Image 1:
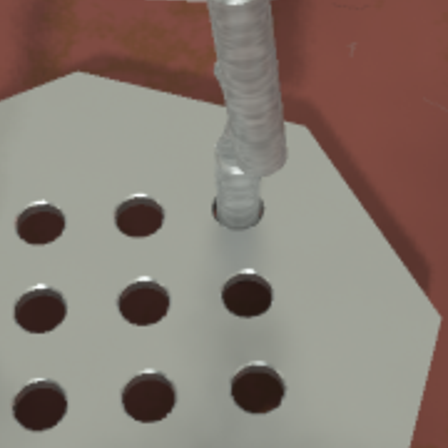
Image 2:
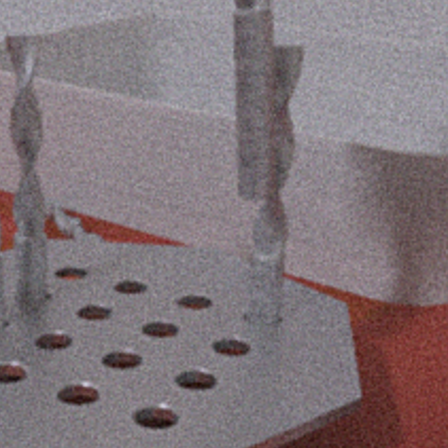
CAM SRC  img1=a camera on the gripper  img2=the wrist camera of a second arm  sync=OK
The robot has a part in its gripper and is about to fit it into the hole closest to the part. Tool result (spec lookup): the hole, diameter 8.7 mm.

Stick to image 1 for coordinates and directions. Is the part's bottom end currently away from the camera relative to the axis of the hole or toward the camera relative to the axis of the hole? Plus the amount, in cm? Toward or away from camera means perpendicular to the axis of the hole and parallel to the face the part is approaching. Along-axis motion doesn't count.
away, 0.34 cm
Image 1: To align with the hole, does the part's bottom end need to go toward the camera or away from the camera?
toward
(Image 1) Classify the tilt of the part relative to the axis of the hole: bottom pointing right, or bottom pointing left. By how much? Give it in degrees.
right, 6°
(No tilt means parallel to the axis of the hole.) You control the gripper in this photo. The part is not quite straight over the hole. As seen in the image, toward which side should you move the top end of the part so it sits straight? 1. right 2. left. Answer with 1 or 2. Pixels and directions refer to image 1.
1
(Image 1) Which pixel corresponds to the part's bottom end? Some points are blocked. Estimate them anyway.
[261, 158]
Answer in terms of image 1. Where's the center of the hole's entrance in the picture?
[247, 293]
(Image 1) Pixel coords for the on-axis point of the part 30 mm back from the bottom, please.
[241, 16]
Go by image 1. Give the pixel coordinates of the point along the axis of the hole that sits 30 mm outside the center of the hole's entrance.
[249, 192]
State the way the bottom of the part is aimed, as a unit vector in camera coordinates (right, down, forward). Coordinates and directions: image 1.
[0.13, 0.55, 0.82]
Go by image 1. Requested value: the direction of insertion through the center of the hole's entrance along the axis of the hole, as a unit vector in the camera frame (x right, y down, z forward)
[0.02, 0.55, 0.83]
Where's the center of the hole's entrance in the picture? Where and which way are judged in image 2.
[231, 346]
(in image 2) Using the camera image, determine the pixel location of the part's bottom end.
[257, 196]
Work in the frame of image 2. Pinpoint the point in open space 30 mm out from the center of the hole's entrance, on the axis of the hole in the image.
[240, 217]
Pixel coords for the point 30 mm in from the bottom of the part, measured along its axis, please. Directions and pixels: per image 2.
[253, 46]
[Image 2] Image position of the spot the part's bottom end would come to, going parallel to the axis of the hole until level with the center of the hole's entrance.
[246, 342]
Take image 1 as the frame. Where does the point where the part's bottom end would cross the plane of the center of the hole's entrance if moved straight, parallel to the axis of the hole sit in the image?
[257, 277]
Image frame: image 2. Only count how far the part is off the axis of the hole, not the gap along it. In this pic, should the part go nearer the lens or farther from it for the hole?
Nearer
